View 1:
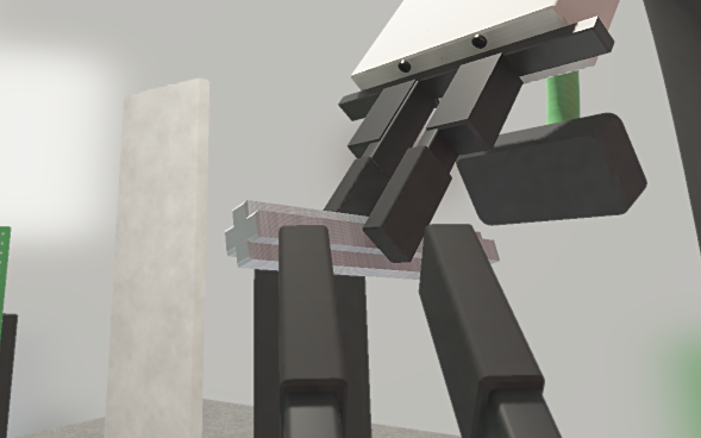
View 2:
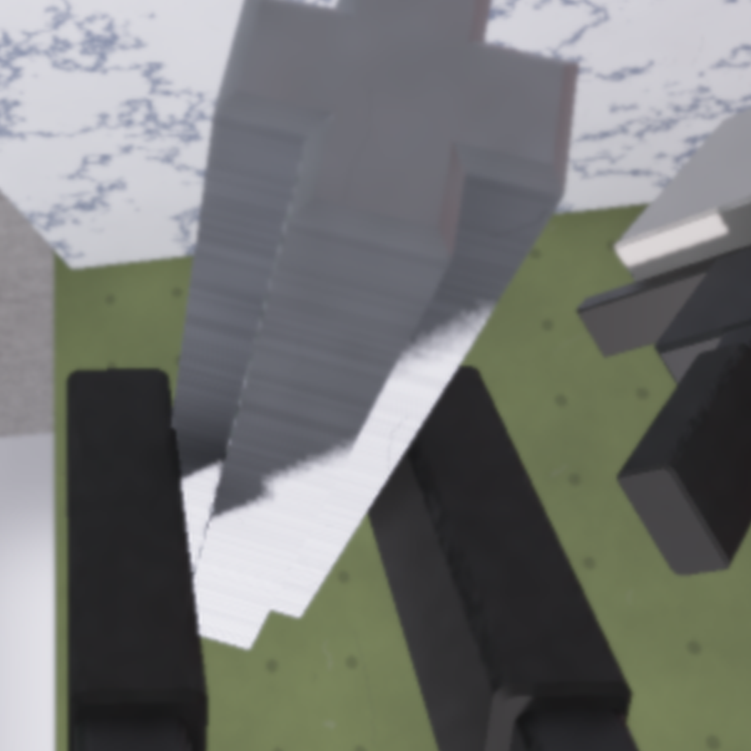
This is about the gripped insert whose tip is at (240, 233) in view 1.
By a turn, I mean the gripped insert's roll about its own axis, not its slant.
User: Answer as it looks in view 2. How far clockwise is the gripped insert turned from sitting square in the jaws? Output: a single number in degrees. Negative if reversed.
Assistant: 17
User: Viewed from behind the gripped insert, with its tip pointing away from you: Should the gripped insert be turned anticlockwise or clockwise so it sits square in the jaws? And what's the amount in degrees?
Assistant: 17° anticlockwise
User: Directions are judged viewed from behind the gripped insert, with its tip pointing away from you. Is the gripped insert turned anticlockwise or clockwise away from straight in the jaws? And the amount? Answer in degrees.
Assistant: 17° clockwise
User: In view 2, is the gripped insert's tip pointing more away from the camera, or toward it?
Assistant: away
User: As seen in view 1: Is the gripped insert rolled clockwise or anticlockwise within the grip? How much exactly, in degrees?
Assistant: 17° anticlockwise
